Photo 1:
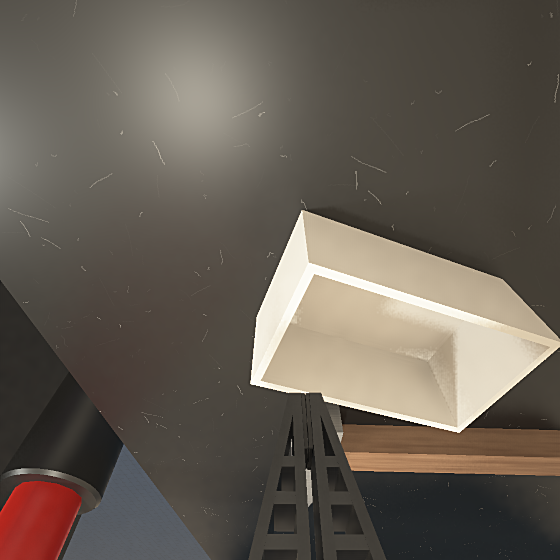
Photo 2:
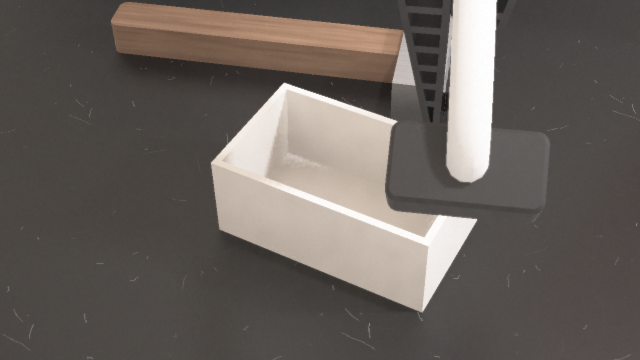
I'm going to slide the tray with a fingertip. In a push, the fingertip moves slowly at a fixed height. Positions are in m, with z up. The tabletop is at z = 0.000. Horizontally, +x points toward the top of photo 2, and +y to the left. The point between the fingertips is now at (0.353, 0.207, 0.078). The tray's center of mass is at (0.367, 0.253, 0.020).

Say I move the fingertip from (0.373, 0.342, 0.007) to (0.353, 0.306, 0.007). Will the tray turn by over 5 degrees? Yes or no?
Yes
